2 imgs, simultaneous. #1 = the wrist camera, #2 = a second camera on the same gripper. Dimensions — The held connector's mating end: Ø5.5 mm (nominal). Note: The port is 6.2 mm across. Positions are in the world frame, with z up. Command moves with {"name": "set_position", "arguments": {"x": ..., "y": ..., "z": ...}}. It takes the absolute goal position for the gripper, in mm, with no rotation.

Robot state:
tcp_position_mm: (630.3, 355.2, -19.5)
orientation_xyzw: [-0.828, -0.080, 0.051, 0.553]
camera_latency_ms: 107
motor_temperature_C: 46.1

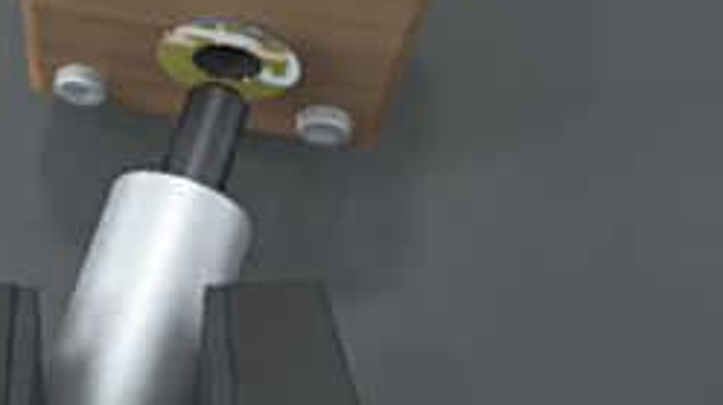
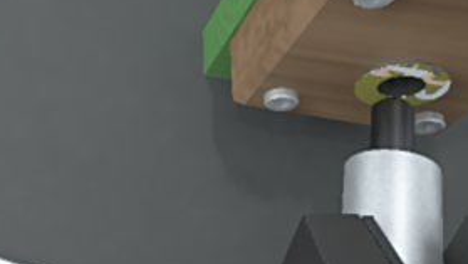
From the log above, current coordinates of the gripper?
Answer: (630.3, 355.2, -19.5)
